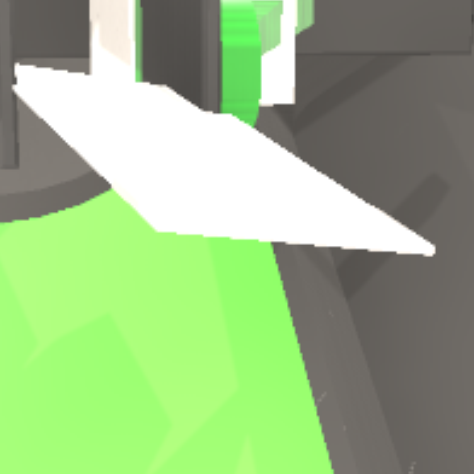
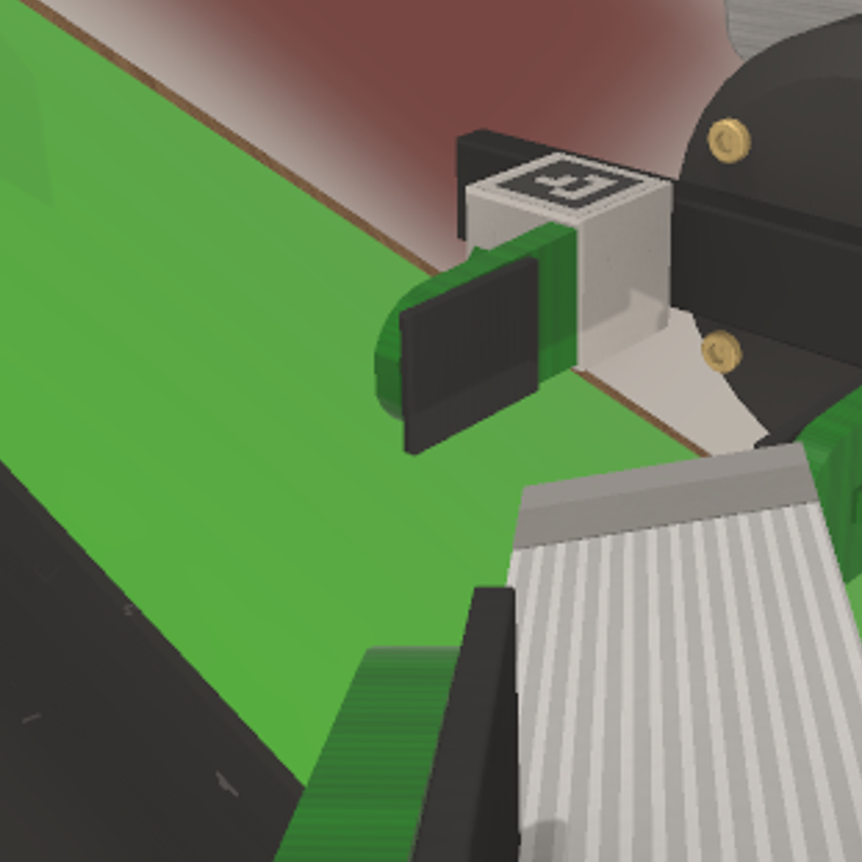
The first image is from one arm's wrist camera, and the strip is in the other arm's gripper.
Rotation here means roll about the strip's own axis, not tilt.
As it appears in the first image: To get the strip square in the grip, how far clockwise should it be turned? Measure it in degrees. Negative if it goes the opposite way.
-10
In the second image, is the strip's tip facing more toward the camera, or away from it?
Away
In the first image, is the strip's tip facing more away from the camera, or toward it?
Toward
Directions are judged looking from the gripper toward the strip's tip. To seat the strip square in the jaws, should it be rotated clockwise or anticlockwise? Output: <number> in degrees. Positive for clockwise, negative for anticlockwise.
10
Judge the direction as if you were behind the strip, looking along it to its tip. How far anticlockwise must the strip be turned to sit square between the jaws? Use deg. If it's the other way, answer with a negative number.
-10
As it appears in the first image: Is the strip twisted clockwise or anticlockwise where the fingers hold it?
Clockwise
